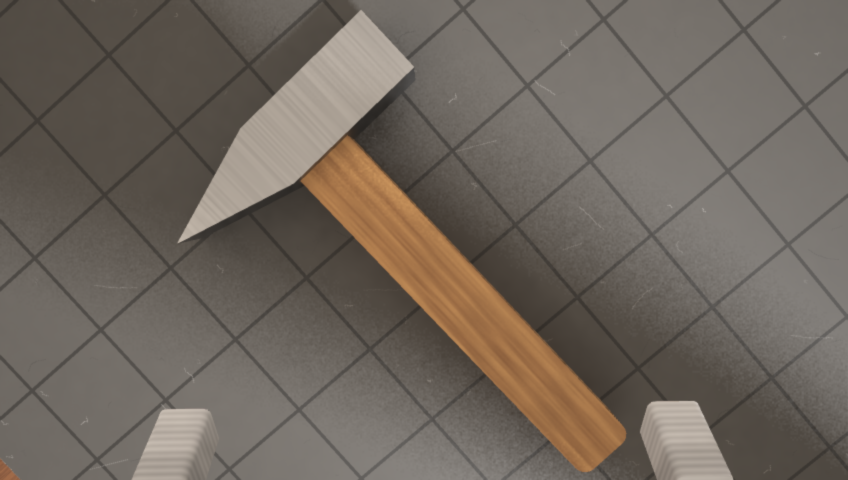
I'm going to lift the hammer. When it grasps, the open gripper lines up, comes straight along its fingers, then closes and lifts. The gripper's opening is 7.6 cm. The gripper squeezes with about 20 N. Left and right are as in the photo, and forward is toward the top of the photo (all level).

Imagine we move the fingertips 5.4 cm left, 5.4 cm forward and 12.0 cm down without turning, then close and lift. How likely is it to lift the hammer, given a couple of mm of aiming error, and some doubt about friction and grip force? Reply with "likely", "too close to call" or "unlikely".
too close to call

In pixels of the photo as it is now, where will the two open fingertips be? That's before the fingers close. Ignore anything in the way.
(175, 156) and (383, 152)

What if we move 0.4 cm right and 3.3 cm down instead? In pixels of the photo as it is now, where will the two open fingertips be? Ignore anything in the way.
(280, 369) and (608, 363)
